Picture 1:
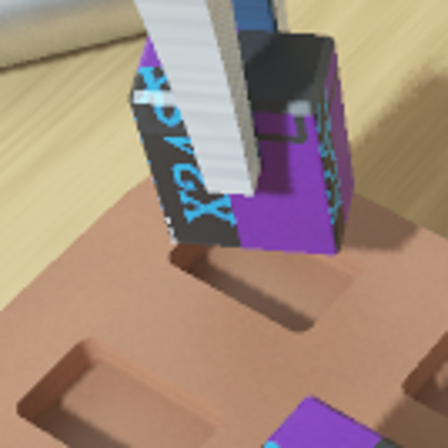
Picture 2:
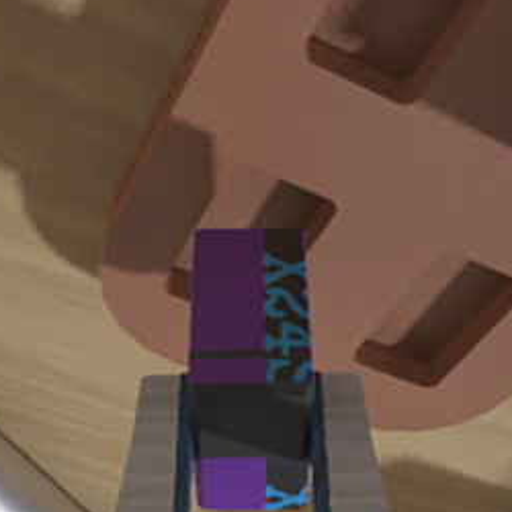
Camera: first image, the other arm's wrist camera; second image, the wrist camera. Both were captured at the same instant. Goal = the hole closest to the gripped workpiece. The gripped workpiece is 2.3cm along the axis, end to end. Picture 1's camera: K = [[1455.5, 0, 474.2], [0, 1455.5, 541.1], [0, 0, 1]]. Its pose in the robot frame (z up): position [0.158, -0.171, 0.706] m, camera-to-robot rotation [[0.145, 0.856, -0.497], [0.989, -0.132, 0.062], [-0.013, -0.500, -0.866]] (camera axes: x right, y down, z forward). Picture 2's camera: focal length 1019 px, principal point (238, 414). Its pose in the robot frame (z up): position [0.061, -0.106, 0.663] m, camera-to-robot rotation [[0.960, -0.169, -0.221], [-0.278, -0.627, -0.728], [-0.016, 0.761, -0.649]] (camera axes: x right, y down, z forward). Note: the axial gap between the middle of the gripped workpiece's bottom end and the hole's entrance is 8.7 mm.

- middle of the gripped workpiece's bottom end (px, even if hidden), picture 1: (264, 216)
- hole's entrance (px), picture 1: (265, 262)
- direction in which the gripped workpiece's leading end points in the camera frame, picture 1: [0.02, 0.49, 0.87]
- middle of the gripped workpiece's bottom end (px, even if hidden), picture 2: (249, 292)
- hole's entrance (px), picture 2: (246, 249)
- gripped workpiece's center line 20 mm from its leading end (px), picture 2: (251, 433)
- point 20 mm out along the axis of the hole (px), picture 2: (244, 375)
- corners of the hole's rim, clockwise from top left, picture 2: (236, 159), (342, 204), (254, 326), (158, 290)
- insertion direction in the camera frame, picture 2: [0.02, -0.76, 0.65]
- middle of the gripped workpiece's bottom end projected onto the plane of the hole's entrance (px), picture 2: (250, 241)
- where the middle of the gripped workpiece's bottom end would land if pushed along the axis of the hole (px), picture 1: (274, 266)

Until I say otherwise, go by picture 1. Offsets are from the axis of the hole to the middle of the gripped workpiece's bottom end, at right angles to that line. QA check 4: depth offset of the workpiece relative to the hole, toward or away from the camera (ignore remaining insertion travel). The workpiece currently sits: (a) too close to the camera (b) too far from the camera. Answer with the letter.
a

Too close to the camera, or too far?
Too close.

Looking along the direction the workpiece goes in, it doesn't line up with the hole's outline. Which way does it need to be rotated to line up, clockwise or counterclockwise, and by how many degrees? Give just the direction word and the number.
clockwise 27

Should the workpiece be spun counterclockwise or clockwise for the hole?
Clockwise

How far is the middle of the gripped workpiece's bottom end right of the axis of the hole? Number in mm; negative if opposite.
+1.0

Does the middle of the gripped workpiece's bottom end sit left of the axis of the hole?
no

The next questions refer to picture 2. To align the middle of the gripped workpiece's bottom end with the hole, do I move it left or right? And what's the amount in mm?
left, 0.5 mm

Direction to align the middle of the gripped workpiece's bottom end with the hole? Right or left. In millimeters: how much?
left, 0.5 mm
